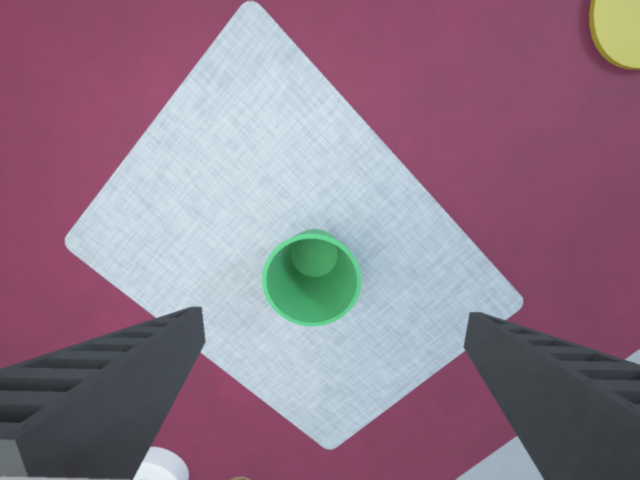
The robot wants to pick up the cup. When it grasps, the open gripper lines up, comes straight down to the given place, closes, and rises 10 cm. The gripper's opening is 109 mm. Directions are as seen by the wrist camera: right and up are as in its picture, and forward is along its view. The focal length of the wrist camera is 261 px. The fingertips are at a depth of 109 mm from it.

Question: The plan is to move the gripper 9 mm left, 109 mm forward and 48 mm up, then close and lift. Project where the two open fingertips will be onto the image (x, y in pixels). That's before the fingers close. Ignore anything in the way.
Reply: (250, 224) and (382, 226)

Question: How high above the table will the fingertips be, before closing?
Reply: 50 mm

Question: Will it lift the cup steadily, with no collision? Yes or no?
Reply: No

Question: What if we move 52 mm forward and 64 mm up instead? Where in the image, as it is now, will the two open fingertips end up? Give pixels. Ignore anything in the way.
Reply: (241, 193) and (418, 196)

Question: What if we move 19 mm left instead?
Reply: (157, 324) and (419, 329)
